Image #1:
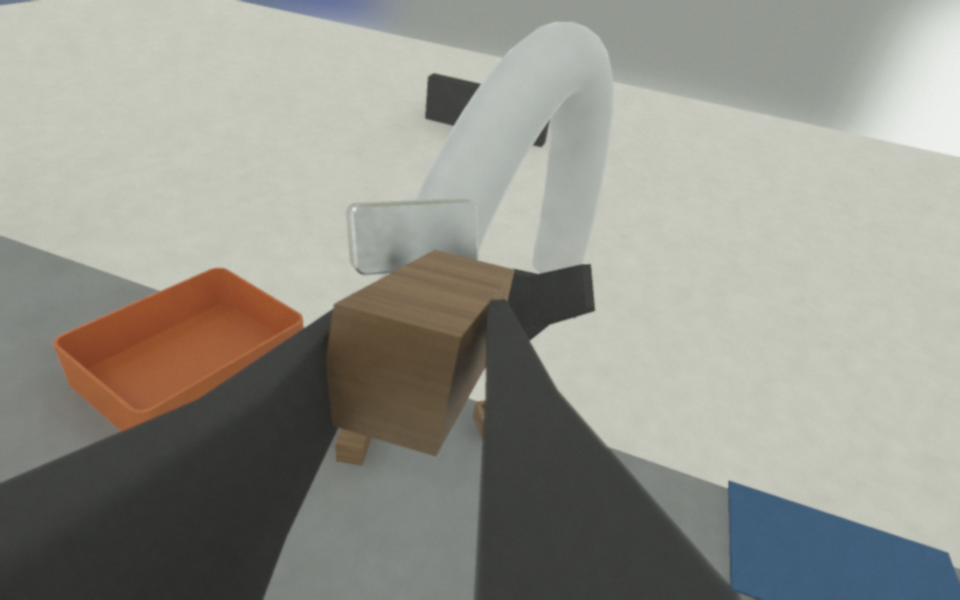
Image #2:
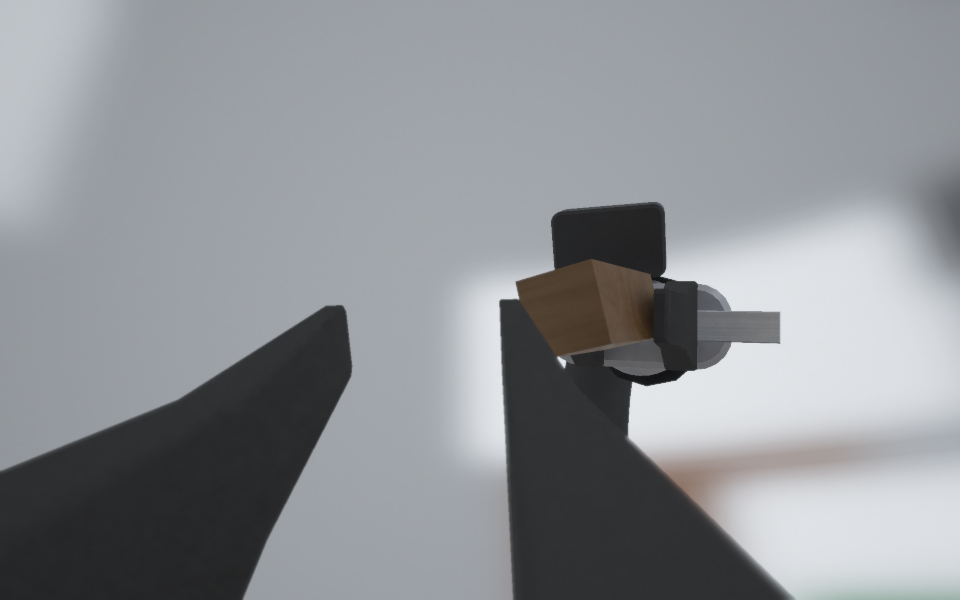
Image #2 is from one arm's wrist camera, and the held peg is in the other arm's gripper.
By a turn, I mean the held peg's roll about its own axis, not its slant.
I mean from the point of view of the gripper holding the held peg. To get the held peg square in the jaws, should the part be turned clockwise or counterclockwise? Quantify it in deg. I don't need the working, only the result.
14.3° counterclockwise
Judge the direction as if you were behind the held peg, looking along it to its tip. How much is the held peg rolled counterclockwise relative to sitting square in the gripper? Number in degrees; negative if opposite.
-14.3
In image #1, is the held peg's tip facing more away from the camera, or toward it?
Away
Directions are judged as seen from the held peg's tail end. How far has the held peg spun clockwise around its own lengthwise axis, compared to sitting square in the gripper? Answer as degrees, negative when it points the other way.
14.3
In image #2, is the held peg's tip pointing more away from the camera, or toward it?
Toward
